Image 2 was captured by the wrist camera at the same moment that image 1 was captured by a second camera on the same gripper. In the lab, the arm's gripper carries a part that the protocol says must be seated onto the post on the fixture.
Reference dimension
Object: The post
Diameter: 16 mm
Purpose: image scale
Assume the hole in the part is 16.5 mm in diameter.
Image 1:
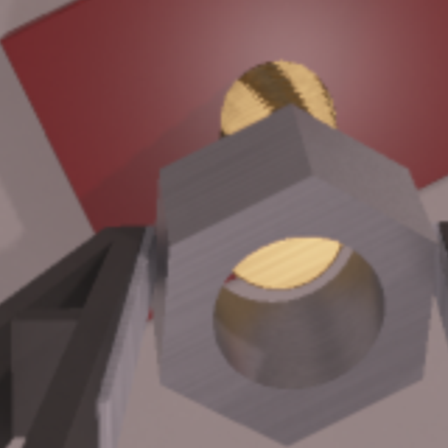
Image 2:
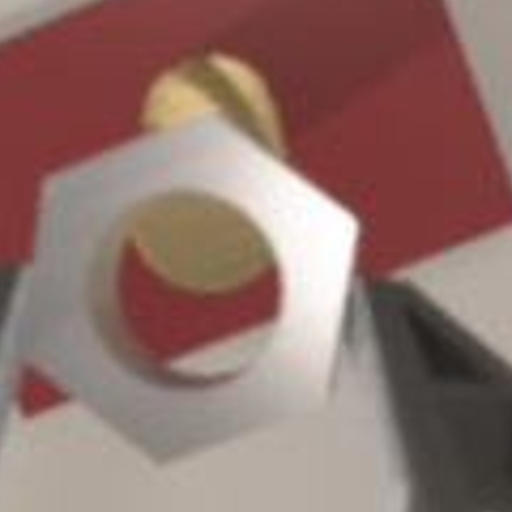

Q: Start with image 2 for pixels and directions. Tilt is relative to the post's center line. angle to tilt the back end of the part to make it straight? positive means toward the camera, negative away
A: -14.3°
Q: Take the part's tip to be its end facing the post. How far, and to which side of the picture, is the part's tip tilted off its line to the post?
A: 7.6° to the right
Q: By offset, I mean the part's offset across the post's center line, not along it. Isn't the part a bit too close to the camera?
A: No
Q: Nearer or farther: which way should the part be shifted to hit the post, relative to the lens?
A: Nearer
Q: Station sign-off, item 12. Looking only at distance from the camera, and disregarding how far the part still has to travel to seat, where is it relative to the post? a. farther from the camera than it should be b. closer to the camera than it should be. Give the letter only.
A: a
